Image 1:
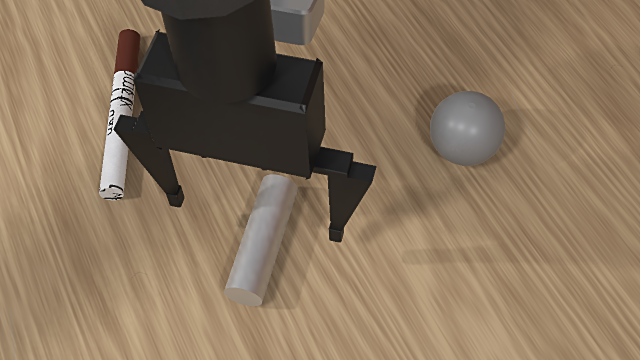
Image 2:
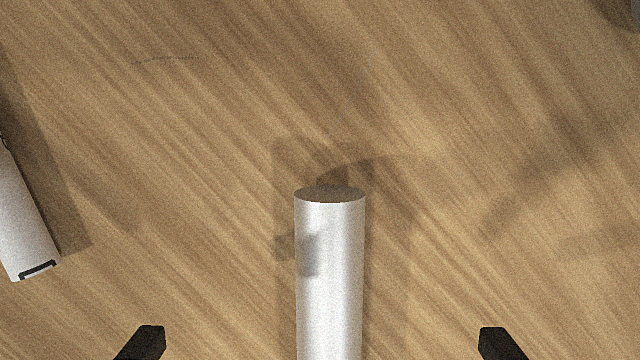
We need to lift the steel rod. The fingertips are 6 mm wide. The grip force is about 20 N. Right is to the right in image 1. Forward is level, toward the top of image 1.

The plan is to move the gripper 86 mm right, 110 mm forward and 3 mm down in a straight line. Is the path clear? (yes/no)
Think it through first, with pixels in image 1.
Path of the gripper's tip: [255, 218] to [386, 79]
Height above the table: 35 mm to 32 mm
After 100 mm, a finger hits the ball at [434, 127].
Answer: no
